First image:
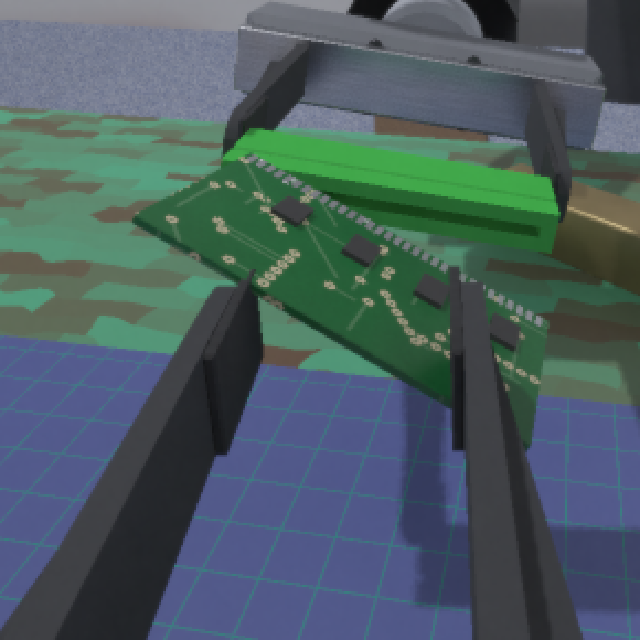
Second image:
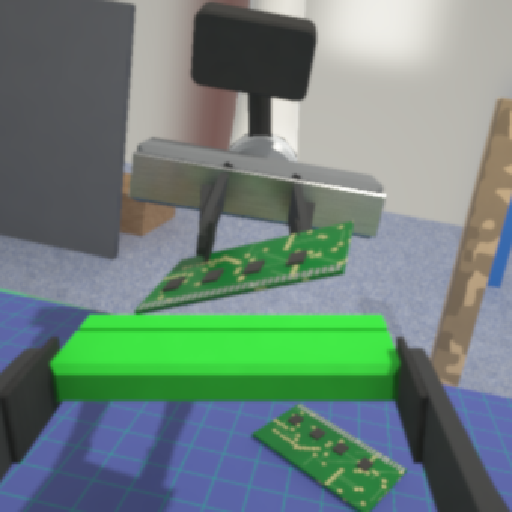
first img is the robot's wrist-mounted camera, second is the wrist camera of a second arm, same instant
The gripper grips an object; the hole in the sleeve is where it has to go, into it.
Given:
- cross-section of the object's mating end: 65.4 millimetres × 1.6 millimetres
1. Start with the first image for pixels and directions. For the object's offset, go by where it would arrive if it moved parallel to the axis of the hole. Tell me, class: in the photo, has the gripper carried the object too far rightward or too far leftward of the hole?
It has carried it too far rightward.
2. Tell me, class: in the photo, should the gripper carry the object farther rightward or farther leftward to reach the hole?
It should carry it farther leftward.
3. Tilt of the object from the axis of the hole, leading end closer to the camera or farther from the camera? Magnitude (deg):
3 degrees farther
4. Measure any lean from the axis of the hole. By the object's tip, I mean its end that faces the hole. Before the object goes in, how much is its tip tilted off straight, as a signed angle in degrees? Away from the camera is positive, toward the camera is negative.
+3°
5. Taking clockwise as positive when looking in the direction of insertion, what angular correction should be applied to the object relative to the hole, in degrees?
-17°
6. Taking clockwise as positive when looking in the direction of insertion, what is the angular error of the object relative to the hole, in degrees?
17°
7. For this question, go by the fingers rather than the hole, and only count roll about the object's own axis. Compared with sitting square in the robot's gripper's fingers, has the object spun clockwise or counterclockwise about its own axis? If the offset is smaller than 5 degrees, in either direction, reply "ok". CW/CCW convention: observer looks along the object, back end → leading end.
Clockwise
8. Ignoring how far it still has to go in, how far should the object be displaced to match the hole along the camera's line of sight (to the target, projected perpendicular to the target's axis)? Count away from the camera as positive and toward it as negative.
+2.2 mm
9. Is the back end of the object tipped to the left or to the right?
left
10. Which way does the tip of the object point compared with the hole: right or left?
Right
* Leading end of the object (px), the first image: (395, 238)
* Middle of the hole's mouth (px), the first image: (388, 207)
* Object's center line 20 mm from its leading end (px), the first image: (363, 280)
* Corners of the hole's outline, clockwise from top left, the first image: (237, 176), (539, 226), (537, 237), (236, 187)
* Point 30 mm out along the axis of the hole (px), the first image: (370, 275)
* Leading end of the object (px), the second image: (232, 294)
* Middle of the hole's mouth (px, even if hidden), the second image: (236, 331)
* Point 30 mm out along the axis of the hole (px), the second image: (246, 283)
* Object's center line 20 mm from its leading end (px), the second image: (250, 264)
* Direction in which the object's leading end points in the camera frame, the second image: [-0.18, 0.35, -0.92]
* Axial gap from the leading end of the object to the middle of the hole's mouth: 18.0 mm
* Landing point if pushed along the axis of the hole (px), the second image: (224, 324)
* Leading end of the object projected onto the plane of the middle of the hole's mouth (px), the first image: (403, 201)
